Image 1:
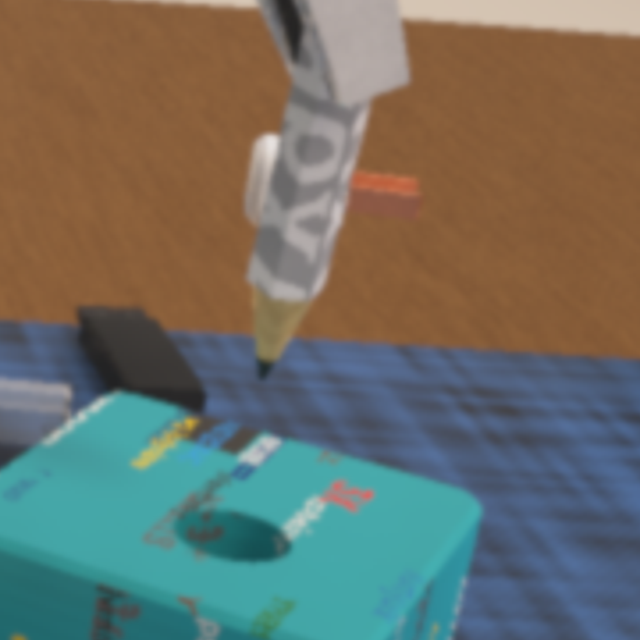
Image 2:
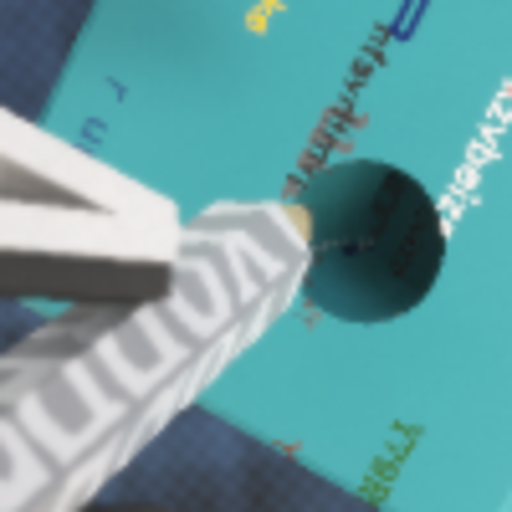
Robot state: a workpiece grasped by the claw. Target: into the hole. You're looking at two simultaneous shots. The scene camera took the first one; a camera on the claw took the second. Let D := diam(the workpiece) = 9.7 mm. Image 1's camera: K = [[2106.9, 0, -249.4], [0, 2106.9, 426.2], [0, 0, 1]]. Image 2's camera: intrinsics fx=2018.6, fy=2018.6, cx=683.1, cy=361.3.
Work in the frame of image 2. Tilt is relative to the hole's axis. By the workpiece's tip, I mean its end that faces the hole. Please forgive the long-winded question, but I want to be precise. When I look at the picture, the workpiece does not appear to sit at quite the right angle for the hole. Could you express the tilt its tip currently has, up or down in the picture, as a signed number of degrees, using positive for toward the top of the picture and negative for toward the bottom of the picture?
+11°

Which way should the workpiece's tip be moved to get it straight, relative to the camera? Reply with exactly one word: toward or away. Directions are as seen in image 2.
away

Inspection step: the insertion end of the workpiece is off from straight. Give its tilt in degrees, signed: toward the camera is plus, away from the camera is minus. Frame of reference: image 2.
2°

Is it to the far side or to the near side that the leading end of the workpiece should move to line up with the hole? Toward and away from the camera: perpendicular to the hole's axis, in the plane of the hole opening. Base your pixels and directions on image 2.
far side
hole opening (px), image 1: x=232, y=535
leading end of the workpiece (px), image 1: x=261, y=378
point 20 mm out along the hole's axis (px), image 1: x=258, y=395
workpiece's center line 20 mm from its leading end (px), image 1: x=294, y=243
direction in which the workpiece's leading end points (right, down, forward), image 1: [-0.07, 0.82, 0.57]
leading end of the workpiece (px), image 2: x=306, y=210
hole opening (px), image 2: x=364, y=242
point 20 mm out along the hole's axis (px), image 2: x=299, y=258
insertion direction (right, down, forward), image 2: [0.12, -0.13, 0.99]
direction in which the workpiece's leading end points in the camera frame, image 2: [0.11, -0.31, 0.94]
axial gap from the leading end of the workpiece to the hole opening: 20.9 mm
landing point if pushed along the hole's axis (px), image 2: x=372, y=198
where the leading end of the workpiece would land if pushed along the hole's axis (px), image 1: x=234, y=522

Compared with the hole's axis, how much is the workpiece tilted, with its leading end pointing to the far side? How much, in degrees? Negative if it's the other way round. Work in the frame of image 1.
+11
